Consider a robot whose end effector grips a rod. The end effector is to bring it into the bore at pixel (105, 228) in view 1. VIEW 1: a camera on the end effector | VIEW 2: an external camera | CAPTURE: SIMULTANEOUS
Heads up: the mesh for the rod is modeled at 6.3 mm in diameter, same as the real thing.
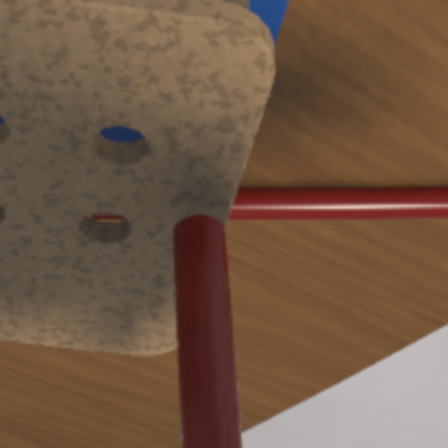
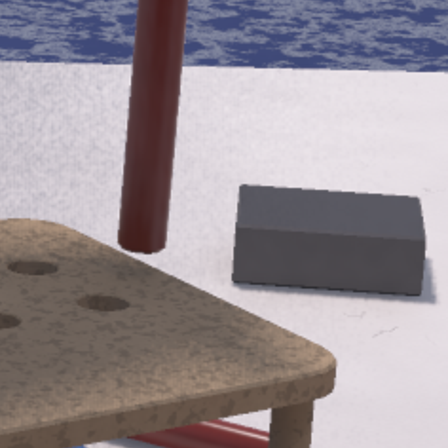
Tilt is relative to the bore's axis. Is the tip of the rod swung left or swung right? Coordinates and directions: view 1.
It's swung left.
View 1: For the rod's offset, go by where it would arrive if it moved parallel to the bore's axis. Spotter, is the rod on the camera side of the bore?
Yes
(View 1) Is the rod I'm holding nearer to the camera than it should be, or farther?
It's nearer than it should be.
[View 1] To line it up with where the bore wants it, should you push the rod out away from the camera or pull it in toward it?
Push out
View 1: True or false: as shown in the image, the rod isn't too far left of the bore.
True
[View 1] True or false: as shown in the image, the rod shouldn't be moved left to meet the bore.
False
